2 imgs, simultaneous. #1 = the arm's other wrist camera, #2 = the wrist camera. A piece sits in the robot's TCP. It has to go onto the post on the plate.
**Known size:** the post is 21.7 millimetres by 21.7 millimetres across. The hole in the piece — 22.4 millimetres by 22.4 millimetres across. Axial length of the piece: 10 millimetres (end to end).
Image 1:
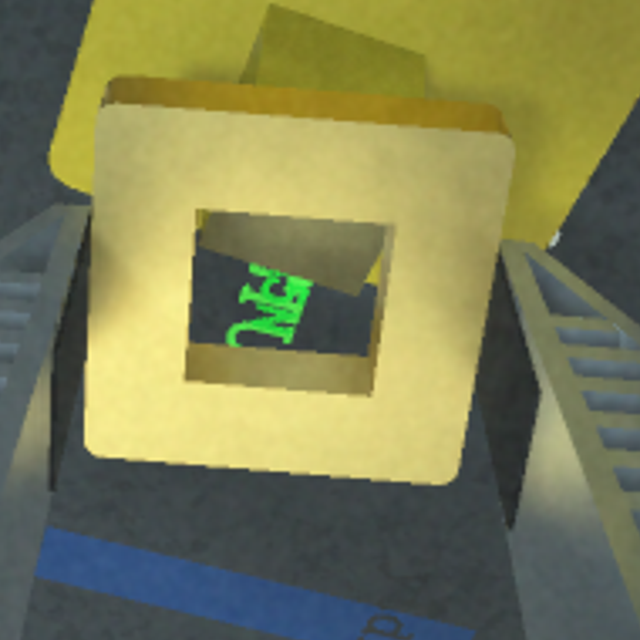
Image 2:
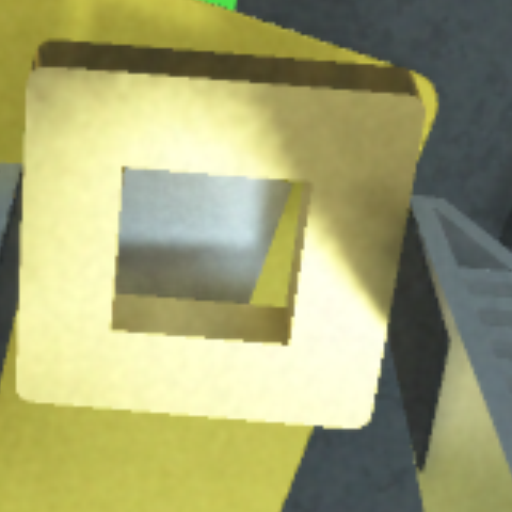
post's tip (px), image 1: (307, 207)
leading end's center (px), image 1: (286, 268)
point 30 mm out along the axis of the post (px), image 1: (289, 373)
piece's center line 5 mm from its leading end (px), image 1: (286, 287)
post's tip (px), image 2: (188, 235)
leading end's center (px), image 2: (208, 223)
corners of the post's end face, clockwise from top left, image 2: (137, 133), (293, 184), (238, 333), (86, 286)
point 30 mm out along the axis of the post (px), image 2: (207, 298)
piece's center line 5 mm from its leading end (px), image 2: (208, 241)
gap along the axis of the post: 8 mm
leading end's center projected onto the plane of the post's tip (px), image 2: (203, 210)
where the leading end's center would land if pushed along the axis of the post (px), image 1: (291, 229)

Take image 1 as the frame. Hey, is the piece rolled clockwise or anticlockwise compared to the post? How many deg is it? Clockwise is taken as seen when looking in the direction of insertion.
14° anticlockwise

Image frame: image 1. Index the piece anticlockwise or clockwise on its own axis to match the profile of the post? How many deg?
14° clockwise

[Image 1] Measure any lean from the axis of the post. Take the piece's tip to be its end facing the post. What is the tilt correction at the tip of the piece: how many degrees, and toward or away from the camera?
13° toward the camera

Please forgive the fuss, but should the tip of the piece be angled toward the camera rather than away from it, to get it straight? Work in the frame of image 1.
Yes

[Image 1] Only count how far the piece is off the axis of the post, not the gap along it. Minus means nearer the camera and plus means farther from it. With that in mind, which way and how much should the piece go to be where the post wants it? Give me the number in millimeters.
-4 mm

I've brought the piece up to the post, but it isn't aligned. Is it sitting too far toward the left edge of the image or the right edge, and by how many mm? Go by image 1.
The left edge, 2 mm

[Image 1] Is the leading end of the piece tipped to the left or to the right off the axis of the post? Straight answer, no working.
left
